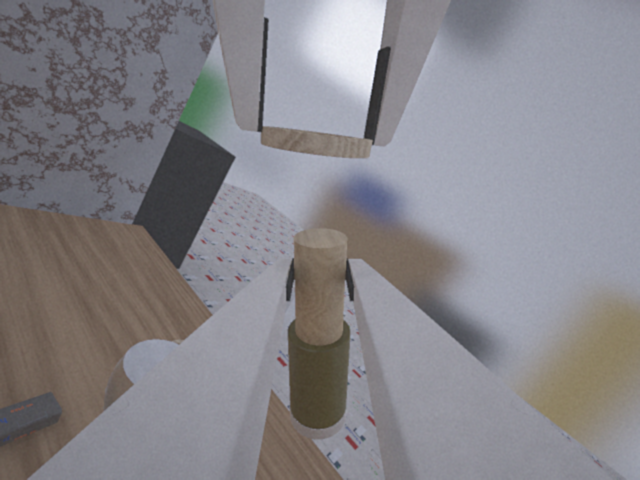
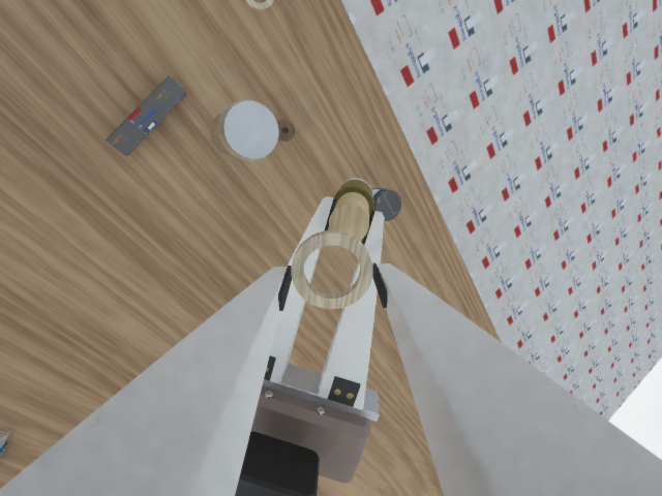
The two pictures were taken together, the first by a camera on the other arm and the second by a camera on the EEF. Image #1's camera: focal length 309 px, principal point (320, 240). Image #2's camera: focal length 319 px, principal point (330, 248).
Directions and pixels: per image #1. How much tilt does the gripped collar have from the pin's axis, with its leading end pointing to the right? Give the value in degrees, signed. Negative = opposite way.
-6.3
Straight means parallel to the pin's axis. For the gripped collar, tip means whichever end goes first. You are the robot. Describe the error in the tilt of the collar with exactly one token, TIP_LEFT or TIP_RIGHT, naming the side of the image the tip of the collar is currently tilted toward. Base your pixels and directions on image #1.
TIP_LEFT
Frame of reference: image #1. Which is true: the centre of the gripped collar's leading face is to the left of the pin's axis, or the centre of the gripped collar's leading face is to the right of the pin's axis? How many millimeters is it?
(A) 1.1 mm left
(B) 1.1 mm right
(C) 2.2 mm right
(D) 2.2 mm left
D
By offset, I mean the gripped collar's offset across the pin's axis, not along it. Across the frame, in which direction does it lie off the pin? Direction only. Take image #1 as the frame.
left
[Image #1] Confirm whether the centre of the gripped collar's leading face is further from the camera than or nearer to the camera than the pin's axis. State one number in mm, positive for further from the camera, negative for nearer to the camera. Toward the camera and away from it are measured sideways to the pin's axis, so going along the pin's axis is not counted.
-12.8
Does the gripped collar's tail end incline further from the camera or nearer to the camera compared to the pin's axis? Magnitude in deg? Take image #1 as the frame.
1.7° further
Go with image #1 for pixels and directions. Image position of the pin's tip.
(320, 237)
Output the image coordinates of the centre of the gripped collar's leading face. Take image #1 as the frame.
(315, 150)
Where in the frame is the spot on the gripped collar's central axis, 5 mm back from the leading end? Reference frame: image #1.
(317, 134)
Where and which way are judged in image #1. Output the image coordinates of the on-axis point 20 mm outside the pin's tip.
(321, 189)
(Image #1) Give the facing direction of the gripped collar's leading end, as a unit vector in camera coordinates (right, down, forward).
[-0.12, 0.93, 0.35]
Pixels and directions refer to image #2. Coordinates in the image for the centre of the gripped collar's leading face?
(332, 268)
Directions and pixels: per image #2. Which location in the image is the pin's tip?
(348, 224)
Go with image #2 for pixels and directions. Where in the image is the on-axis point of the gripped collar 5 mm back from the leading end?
(332, 272)
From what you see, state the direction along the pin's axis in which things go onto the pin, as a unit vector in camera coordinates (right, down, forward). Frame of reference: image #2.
[0.11, -0.31, 0.95]
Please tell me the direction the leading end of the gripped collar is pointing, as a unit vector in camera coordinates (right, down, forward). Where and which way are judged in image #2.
[-0.01, -0.31, 0.95]
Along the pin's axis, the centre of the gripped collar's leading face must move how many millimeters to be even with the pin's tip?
35.8 mm
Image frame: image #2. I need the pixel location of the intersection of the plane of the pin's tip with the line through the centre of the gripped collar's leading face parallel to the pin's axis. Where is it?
(338, 244)
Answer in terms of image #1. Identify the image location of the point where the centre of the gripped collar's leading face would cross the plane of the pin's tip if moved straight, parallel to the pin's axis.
(314, 250)
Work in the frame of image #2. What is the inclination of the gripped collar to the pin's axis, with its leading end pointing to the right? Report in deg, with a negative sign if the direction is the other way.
-6.4
